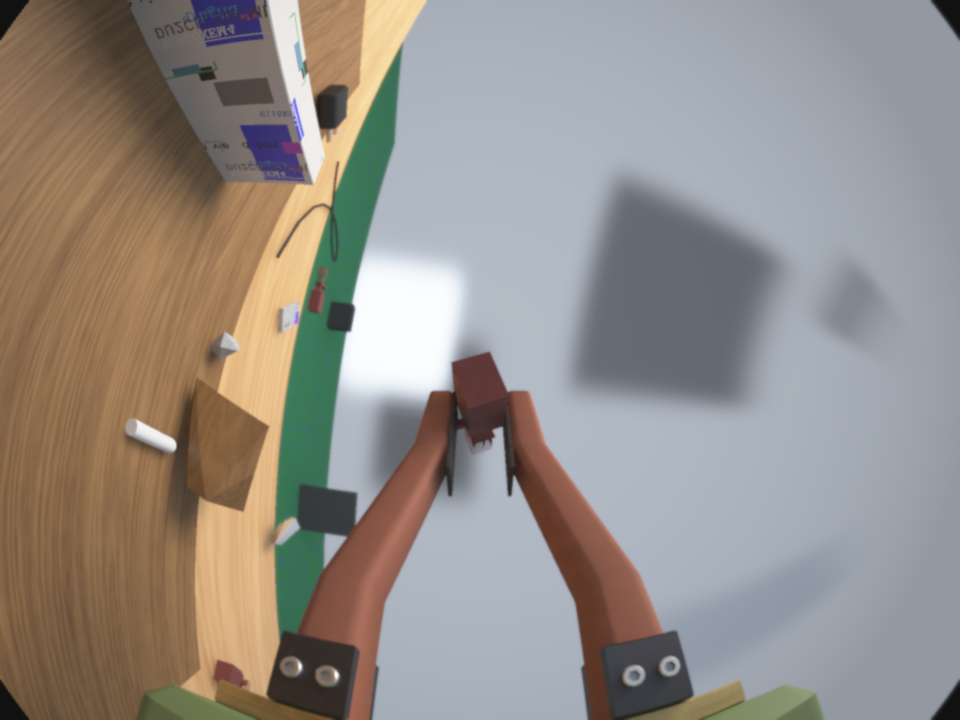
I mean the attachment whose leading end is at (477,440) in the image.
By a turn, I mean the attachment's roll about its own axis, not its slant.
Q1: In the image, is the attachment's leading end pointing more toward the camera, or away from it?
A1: away
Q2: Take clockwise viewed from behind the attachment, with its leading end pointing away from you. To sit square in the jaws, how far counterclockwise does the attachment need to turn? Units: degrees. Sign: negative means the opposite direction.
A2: -19
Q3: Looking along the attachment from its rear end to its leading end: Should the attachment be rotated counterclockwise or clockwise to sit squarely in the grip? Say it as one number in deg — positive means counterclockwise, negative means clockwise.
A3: -19
